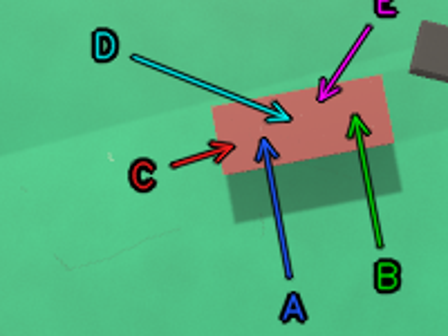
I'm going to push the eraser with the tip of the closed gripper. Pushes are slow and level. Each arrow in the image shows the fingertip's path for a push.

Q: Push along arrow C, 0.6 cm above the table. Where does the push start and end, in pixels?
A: From [173, 165] to [231, 146]

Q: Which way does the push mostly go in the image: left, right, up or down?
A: right

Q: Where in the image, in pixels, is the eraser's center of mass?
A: [303, 125]

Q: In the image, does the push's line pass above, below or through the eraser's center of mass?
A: Through it

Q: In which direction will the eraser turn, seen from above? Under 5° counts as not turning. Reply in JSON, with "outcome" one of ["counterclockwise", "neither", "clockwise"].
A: {"outcome": "neither"}
